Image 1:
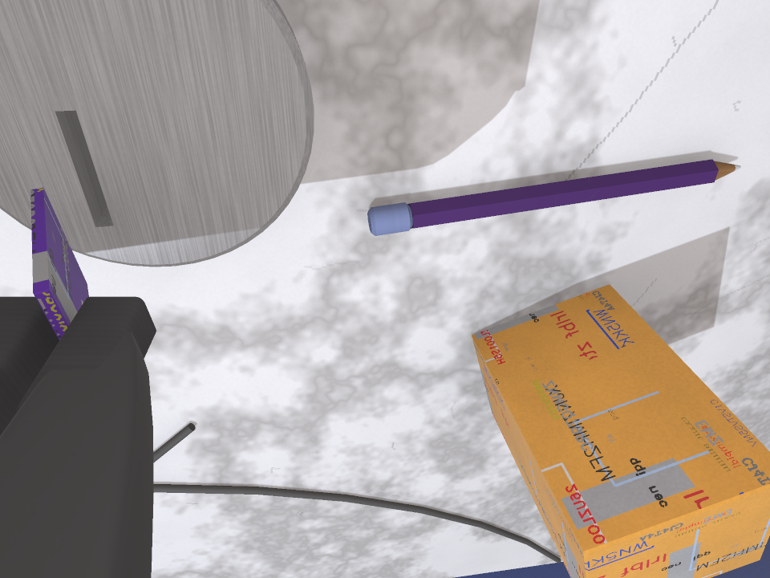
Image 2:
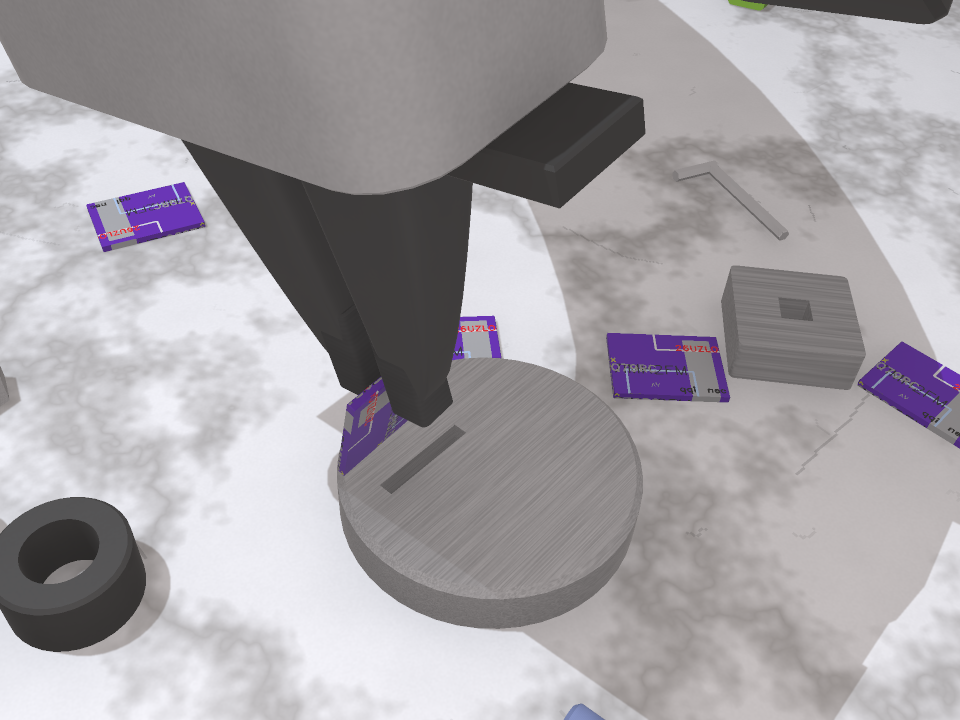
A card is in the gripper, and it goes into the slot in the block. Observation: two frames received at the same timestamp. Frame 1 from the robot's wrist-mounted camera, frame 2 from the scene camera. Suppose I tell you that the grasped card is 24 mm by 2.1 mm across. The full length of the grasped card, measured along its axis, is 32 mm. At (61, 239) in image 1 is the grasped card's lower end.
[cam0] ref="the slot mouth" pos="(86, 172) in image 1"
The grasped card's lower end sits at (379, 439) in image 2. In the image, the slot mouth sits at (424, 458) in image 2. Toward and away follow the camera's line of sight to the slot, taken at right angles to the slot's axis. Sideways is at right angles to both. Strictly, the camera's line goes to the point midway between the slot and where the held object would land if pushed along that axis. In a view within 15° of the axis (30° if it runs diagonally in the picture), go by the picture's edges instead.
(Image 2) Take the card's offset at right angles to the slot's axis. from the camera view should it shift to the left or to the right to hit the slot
to the right
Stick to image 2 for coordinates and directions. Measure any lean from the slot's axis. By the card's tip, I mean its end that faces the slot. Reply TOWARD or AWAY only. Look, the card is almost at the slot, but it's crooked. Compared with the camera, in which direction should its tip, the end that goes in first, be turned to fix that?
TOWARD
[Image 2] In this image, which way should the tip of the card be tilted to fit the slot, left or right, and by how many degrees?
Right, 7 degrees
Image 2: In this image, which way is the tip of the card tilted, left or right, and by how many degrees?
Left, 7 degrees
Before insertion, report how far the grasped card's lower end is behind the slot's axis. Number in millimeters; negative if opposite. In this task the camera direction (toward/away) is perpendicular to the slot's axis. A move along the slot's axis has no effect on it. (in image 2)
-3.1
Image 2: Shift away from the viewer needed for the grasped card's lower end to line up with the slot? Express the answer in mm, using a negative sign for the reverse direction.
3.1
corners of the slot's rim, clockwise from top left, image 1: (54, 111), (75, 110), (113, 225), (95, 227)
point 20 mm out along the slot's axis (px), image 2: (424, 401)
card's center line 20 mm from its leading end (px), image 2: (388, 399)
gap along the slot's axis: 10.8 mm
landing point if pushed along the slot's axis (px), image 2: (380, 469)
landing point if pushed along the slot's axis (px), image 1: (75, 215)
